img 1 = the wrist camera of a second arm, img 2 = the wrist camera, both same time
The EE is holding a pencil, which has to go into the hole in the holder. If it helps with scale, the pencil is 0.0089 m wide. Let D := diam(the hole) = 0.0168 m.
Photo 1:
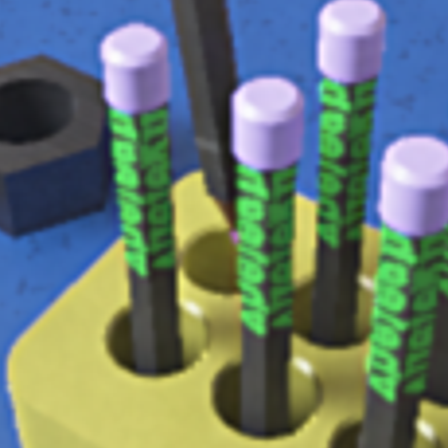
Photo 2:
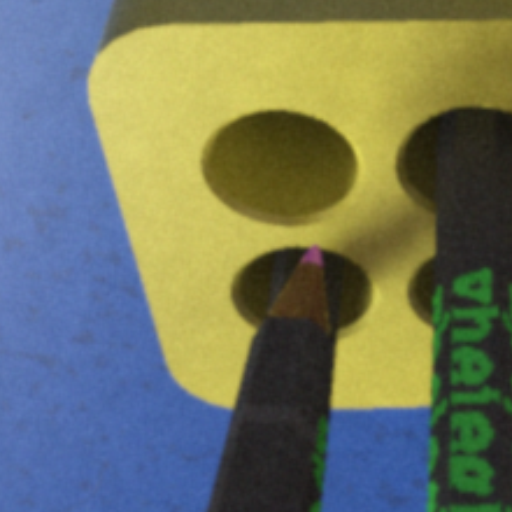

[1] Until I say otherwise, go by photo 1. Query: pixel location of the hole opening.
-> (229,258)
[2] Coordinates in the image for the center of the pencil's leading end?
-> (238,240)
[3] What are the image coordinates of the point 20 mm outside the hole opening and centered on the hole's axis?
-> (227,175)
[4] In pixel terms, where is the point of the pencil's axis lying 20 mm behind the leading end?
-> (224,151)
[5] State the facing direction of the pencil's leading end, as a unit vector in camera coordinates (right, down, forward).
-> [0.15, 0.74, 0.65]
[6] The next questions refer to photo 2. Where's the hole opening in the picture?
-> (283,170)
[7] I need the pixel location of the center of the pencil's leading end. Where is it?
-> (315,246)
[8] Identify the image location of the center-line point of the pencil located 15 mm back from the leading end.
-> (290,357)
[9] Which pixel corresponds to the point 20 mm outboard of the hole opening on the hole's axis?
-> (264,303)
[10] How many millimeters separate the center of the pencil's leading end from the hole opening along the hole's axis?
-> 9 mm
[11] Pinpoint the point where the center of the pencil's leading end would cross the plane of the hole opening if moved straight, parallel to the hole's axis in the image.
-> (322,187)
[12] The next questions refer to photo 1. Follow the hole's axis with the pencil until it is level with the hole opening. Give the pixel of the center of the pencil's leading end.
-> (239,277)
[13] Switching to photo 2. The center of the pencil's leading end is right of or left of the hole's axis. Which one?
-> right
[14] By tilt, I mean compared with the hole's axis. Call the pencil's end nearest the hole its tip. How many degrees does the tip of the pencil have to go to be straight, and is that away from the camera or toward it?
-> 4°, away from the camera
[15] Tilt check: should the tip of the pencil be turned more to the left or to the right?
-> left
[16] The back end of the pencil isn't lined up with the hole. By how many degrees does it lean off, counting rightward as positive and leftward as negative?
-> -5°
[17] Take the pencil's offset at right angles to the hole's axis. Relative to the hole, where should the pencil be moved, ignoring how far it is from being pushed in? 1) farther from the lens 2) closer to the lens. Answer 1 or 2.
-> 2
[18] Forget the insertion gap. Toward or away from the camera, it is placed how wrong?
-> Too far away from the camera
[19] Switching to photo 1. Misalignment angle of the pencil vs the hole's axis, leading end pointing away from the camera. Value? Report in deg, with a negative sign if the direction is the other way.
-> -1
